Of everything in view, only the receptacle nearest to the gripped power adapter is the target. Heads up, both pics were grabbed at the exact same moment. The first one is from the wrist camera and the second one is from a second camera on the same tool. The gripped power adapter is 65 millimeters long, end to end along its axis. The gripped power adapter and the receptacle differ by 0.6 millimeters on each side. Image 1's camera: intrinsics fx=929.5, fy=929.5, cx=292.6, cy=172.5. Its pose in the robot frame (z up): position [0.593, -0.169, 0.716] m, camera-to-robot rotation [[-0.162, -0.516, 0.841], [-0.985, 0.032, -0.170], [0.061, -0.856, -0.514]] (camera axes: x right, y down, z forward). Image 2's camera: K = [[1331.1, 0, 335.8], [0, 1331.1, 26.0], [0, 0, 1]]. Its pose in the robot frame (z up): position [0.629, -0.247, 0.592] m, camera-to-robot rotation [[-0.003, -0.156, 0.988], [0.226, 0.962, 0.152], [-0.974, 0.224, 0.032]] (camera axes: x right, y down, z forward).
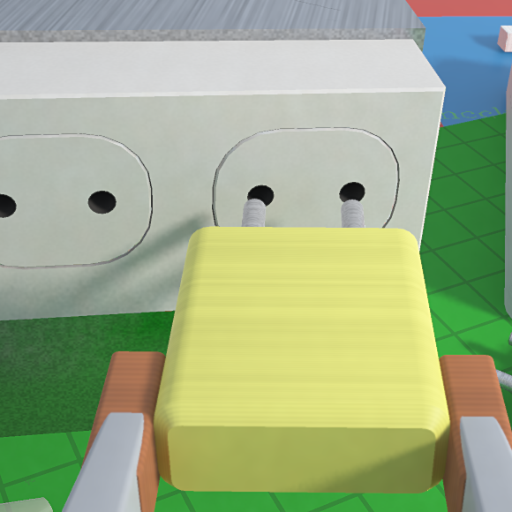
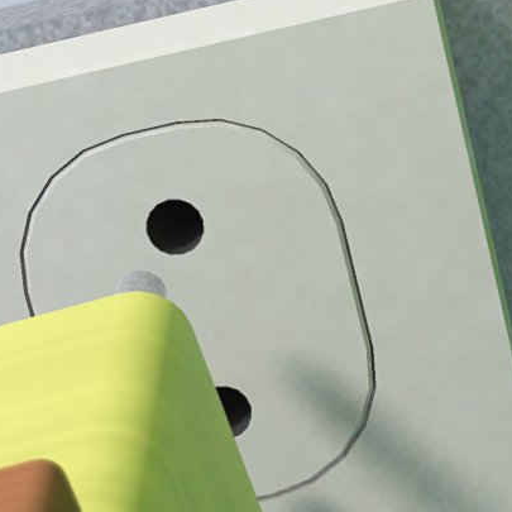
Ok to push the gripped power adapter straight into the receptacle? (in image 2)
No. Swing the gripped power adapter's tail end 3.9° left and 9.5° to the near side, pivoting on its leading end. Roll it 3.3° clockwise, as seen from its tail end. Shift the gripped power adapter 0.6 mm right and 2.8 mm to the near side. Then guide it straight in.
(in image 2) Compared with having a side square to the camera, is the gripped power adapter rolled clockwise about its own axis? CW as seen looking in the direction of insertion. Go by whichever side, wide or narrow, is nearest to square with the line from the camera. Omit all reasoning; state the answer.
no
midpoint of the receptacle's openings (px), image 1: (306, 194)
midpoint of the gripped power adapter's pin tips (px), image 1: (303, 207)
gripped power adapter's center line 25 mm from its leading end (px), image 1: (302, 284)
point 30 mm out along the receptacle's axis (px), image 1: (336, 285)
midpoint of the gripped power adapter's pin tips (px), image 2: (176, 378)
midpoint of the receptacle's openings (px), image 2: (199, 321)
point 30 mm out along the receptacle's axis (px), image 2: (158, 475)
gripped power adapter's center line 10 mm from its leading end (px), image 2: (165, 448)
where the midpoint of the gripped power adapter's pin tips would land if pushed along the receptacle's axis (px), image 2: (185, 346)
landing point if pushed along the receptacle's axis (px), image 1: (297, 187)
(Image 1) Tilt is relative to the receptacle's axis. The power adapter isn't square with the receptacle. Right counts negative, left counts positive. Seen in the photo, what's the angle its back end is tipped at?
9.3°
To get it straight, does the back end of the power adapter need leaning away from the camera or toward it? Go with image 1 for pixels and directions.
Away from the camera
